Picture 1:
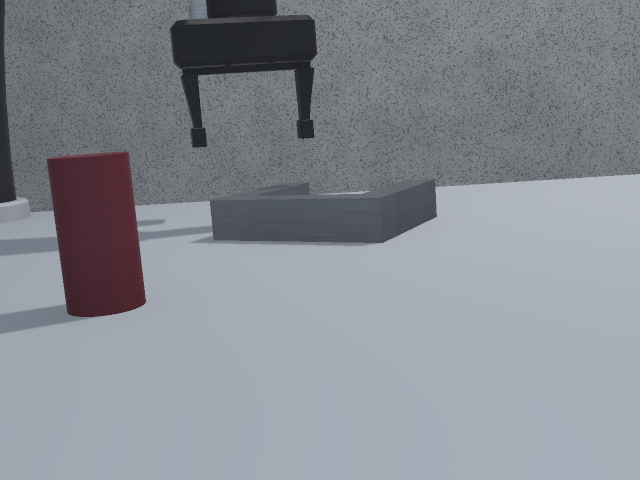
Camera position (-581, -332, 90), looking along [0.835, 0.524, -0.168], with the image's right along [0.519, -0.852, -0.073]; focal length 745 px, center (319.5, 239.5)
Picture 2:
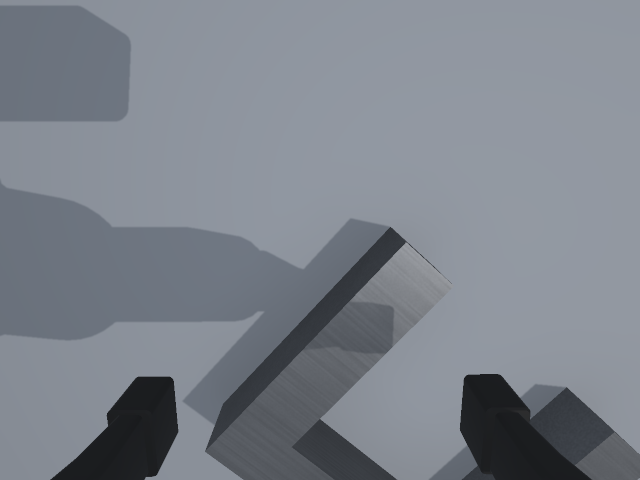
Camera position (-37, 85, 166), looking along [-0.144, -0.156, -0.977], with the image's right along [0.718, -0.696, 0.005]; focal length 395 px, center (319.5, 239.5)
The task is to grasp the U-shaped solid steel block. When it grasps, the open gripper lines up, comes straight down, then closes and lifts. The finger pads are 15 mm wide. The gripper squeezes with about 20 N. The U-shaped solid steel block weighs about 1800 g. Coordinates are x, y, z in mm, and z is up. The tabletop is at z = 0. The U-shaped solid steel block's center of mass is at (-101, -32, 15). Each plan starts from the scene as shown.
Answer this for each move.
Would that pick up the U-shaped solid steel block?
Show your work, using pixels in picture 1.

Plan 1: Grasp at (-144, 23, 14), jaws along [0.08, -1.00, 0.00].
Open fingertips: (186, 220) and (272, 220)
Their height above the table: 14 mm
Way in: a finger hits the U-shaped solid steel block at (287, 197).
Answer: No.

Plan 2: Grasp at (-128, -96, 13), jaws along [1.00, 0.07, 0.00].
Open fingertips: (353, 231) and (398, 212)
Their height above the table: 13 mm
Way in: a finger hits the U-shaped solid steel block at (412, 186).
Answer: No.
